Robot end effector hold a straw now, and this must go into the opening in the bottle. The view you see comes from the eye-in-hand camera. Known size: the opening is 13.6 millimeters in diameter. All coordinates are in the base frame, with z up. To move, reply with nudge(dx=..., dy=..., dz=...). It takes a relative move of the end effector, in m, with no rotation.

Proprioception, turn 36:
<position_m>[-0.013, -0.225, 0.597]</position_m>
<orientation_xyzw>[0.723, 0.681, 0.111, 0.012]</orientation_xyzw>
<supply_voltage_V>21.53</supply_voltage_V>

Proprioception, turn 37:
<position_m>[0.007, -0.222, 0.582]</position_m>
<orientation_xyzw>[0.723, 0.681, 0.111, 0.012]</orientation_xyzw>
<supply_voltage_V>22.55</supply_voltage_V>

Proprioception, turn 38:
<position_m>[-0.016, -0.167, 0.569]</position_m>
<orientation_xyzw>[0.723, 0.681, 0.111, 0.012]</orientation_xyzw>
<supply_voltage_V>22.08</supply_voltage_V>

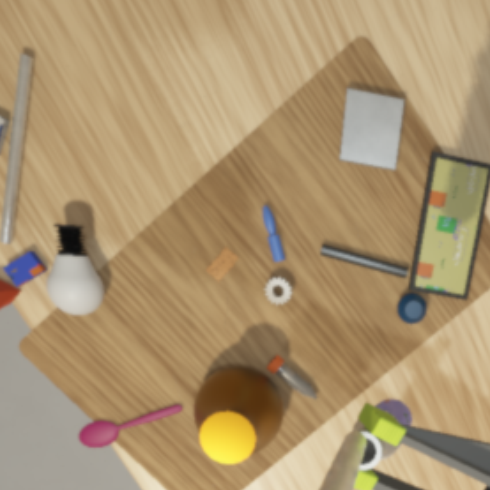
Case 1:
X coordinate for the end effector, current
-0.016 m
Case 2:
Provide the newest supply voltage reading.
22.08 V
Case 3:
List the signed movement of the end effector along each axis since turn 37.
[-0.023, 0.055, -0.013]
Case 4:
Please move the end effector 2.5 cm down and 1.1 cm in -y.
nudge(dx=0.000, dy=-0.011, dz=-0.025)
